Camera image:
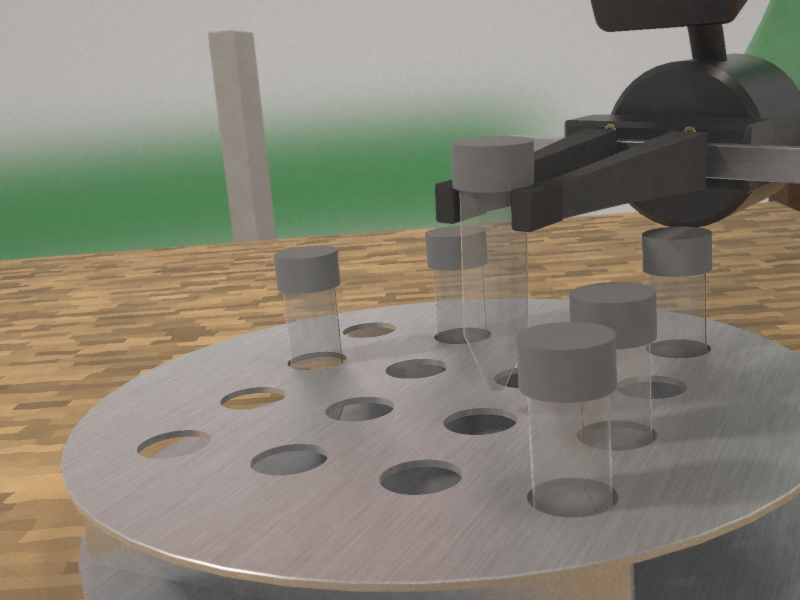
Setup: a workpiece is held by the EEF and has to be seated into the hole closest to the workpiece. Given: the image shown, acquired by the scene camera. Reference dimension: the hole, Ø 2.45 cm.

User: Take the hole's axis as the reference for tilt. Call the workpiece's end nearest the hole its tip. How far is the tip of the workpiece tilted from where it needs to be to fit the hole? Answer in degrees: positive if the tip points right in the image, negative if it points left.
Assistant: -2°
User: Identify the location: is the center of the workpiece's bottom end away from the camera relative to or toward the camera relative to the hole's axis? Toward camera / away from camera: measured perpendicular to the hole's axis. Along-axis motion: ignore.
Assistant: Away
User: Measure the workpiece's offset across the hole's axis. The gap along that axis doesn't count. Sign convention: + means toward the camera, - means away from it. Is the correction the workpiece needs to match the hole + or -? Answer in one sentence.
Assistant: The correction is +.
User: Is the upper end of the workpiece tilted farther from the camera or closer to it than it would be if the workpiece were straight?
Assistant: closer
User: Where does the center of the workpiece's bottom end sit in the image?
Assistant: [497, 388]
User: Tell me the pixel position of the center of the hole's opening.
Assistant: [480, 420]
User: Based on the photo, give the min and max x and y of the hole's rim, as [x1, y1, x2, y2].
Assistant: [443, 407, 517, 434]
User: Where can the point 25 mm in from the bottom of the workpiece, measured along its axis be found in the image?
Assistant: [495, 316]
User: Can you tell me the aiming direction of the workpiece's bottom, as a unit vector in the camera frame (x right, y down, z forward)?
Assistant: [0.04, 0.96, 0.27]
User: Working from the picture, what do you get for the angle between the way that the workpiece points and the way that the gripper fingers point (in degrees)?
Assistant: 90
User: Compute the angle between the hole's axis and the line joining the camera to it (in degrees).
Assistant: 69
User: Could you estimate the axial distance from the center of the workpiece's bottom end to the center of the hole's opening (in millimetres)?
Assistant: 9
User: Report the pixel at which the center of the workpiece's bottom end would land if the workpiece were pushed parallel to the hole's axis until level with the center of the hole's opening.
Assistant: [498, 414]
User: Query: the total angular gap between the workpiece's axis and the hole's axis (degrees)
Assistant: 3
